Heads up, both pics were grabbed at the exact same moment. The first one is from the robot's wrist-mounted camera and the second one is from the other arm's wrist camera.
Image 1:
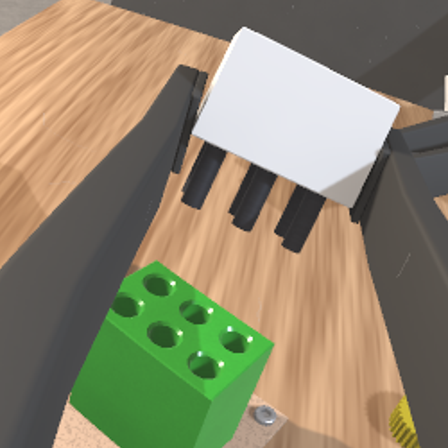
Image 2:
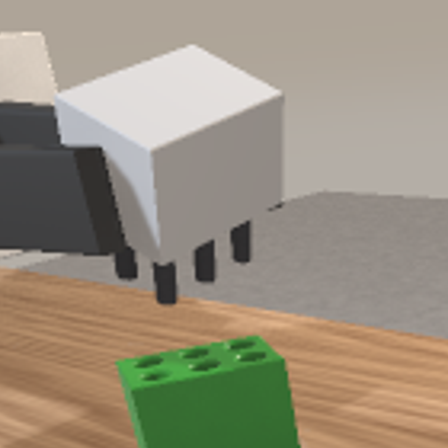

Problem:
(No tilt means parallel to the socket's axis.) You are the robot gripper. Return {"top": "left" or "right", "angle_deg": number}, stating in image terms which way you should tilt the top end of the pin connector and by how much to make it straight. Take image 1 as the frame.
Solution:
{"top": "left", "angle_deg": 7}
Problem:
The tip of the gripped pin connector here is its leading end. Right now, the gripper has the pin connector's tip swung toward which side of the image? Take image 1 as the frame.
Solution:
Left
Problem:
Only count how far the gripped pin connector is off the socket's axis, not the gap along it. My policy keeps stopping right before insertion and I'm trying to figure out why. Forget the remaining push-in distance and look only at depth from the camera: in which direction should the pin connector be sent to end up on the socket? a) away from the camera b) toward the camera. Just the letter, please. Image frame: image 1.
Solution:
b
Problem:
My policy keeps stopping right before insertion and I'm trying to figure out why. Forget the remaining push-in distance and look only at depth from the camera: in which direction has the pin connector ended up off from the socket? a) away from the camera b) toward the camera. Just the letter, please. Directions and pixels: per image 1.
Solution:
a
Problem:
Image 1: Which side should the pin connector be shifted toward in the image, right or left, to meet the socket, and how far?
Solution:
Left, 5 mm
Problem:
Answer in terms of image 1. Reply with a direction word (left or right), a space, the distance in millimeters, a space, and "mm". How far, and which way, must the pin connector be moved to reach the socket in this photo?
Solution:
left 5 mm
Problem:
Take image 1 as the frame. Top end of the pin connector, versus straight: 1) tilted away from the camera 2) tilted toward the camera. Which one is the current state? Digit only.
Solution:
1
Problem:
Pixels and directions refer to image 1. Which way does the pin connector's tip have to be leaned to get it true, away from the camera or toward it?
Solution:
Away
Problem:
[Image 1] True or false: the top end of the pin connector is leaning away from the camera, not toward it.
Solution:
True
